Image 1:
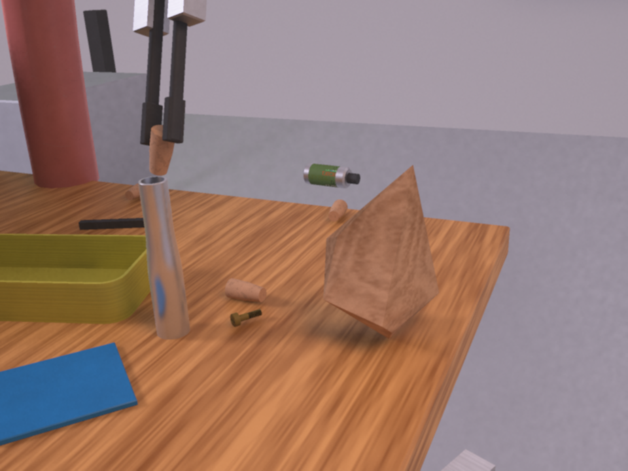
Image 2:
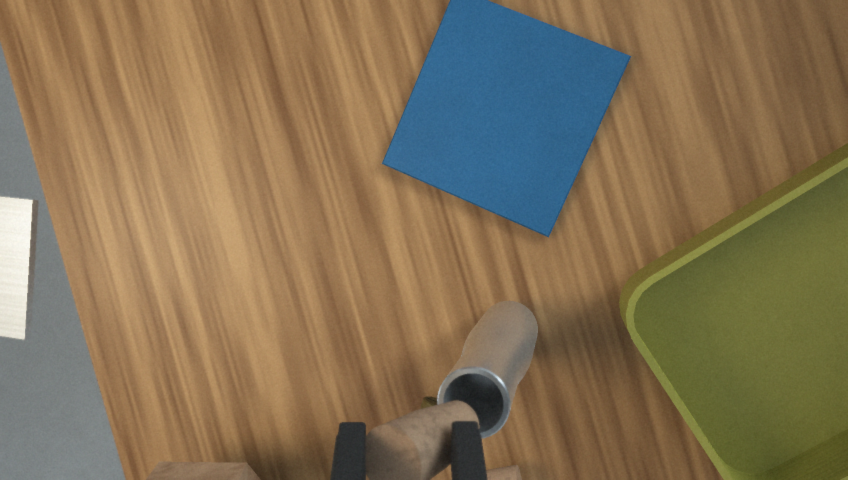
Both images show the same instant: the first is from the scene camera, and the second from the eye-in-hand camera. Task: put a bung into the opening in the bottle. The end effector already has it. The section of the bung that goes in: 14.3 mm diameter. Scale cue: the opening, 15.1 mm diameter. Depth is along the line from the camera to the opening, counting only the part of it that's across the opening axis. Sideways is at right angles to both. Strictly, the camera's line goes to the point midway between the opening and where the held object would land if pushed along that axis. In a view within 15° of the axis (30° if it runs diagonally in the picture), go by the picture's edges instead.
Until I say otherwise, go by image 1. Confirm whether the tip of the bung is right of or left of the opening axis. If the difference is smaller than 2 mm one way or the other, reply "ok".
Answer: right

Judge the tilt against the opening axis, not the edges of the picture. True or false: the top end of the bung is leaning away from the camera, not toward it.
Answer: False

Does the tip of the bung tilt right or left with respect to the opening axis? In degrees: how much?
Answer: left, 13°
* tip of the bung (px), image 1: (158, 171)
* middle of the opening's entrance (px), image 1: (152, 180)
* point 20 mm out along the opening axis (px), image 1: (148, 149)
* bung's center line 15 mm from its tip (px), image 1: (161, 150)
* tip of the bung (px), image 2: (459, 422)
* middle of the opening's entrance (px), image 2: (473, 403)
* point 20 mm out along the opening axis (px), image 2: (461, 427)
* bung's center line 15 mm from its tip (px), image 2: (426, 441)
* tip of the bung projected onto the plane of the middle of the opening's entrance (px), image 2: (462, 416)
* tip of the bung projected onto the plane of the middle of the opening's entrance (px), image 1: (159, 179)

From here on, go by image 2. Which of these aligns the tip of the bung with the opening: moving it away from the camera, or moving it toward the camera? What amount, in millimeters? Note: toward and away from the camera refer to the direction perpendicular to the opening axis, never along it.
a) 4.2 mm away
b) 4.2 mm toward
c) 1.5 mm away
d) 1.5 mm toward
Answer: b

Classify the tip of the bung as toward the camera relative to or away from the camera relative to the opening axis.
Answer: away
